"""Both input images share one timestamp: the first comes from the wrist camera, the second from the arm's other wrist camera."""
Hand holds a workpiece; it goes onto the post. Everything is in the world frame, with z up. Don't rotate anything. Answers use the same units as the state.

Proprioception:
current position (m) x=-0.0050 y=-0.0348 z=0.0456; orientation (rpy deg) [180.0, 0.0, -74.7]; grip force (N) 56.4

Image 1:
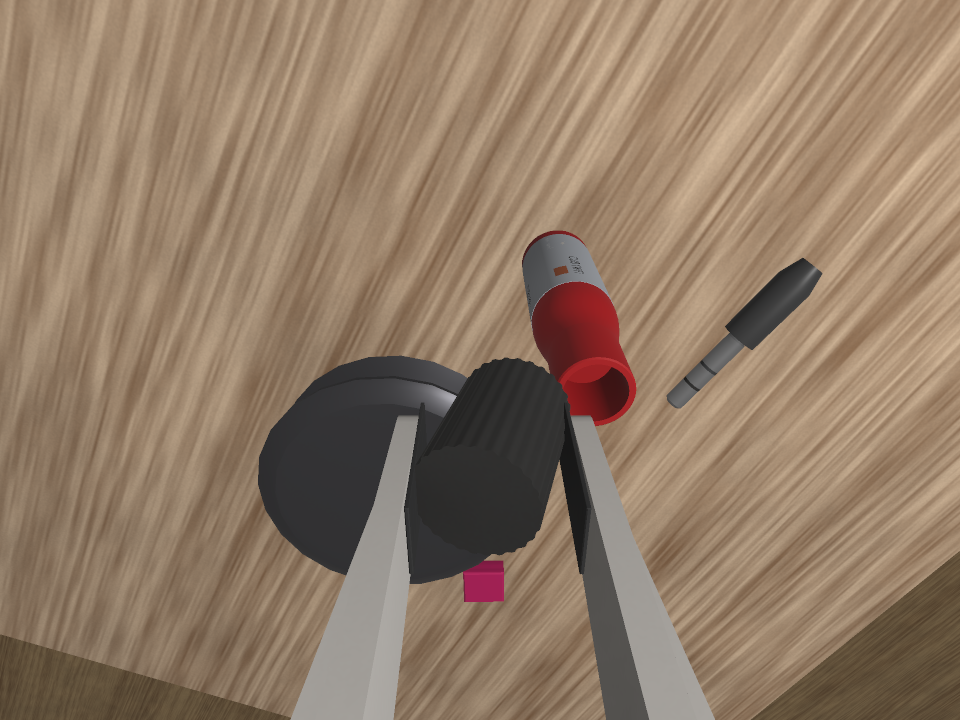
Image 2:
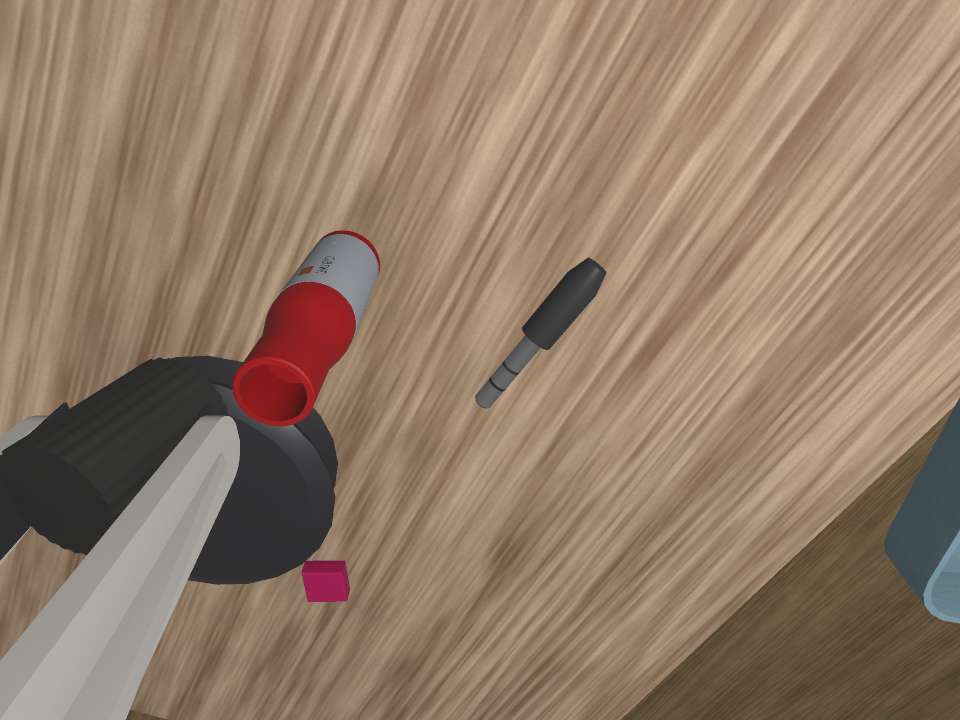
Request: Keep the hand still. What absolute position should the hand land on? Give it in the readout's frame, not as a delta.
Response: x=-0.0050 y=-0.0348 z=0.0456

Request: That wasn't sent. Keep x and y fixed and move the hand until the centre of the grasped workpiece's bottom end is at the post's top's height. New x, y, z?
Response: x=-0.0050 y=-0.0348 z=0.0409
